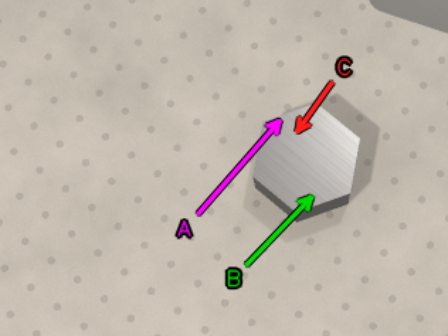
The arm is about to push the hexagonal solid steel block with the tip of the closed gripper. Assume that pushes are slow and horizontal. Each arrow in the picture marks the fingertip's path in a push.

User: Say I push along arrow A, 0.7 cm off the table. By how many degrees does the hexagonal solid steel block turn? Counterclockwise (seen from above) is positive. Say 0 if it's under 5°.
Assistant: -24
